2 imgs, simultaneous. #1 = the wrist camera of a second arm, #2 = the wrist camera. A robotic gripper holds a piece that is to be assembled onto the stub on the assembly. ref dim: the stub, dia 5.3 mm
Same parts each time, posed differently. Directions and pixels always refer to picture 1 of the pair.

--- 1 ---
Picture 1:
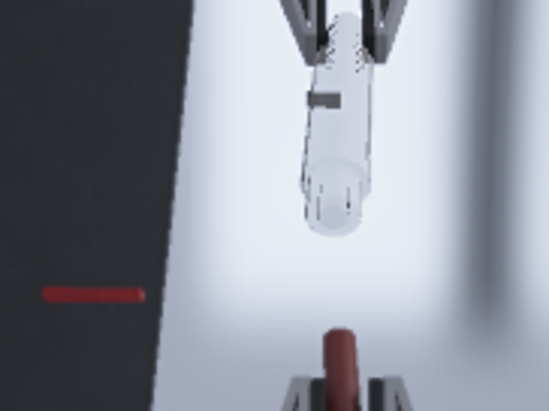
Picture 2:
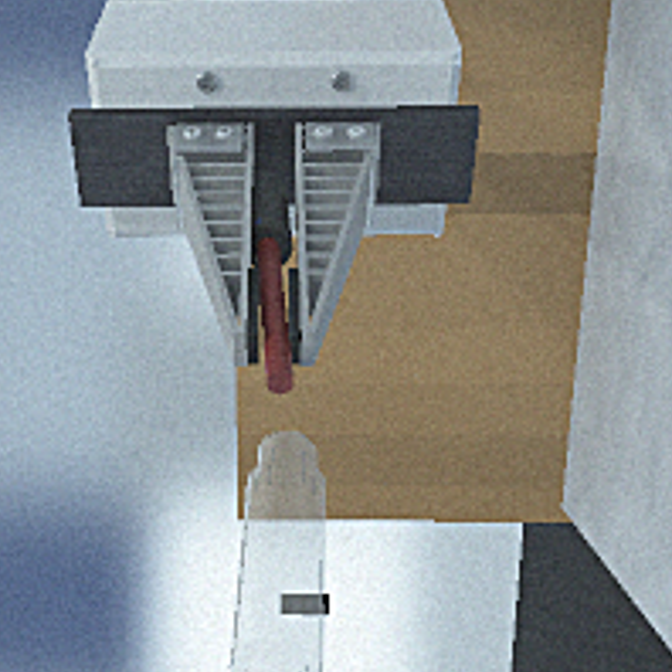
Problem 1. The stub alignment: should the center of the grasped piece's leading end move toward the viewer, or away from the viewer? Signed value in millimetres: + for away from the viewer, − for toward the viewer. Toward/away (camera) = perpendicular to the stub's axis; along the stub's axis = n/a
2.7

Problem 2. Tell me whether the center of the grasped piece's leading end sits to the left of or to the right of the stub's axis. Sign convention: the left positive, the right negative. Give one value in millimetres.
-0.2
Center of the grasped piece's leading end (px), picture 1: (332, 217)
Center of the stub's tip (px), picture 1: (339, 338)
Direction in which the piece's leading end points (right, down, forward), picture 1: [-0.05, 0.69, -0.72]

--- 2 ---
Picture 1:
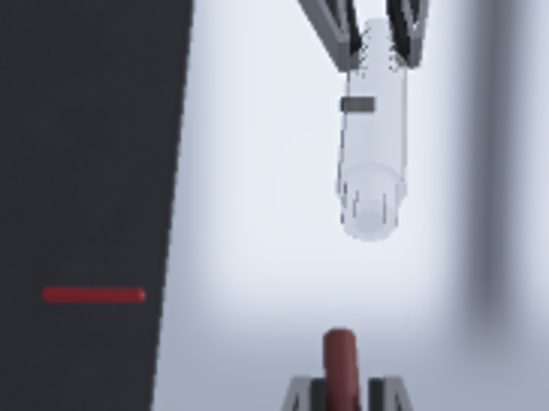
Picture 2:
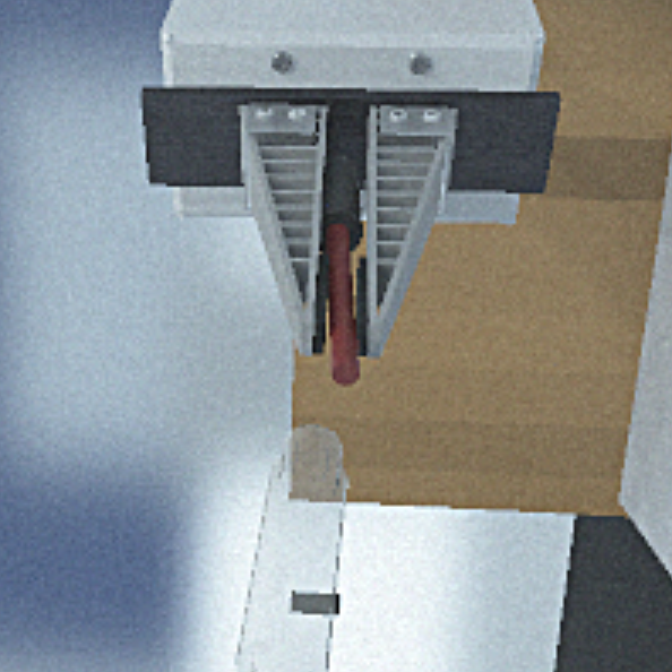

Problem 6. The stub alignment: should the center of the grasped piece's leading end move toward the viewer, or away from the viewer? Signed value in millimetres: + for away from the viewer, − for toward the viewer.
1.7

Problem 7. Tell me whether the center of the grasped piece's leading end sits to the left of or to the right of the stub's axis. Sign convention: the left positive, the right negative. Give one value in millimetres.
-6.5
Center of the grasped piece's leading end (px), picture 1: (369, 222)
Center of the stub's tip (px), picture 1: (339, 338)
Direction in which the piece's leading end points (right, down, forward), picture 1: [-0.06, 0.68, -0.73]
